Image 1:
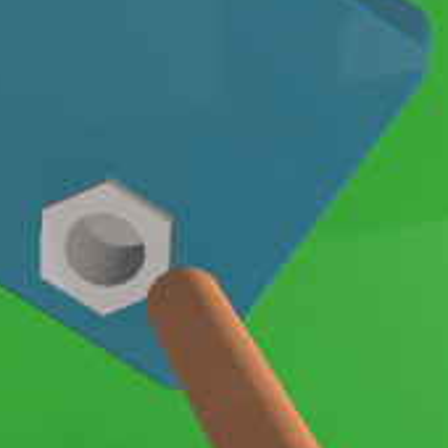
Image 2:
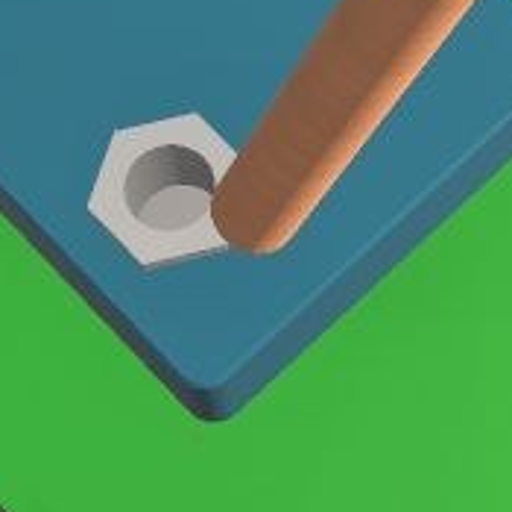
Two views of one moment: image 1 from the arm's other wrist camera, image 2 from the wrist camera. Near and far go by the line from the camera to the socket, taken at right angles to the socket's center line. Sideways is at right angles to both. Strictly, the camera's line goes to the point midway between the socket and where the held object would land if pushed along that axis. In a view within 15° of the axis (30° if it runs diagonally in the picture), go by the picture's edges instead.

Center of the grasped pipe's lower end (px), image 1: (183, 303)
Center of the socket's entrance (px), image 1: (104, 250)
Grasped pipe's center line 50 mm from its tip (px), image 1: (253, 429)
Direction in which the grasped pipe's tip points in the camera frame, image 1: [-0.29, -0.30, 0.91]
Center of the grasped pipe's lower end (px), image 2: (254, 211)
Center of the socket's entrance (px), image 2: (169, 187)
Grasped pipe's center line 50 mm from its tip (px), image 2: (375, 41)
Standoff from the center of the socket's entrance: 9.2 mm
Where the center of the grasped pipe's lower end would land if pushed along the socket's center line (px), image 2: (258, 235)
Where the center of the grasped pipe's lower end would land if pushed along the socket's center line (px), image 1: (192, 278)
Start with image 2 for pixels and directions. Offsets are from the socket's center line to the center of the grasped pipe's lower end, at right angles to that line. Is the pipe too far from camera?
No
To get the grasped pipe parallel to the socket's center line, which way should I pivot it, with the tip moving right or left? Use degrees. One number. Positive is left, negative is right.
-19.5
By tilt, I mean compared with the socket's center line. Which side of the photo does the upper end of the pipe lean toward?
The right.
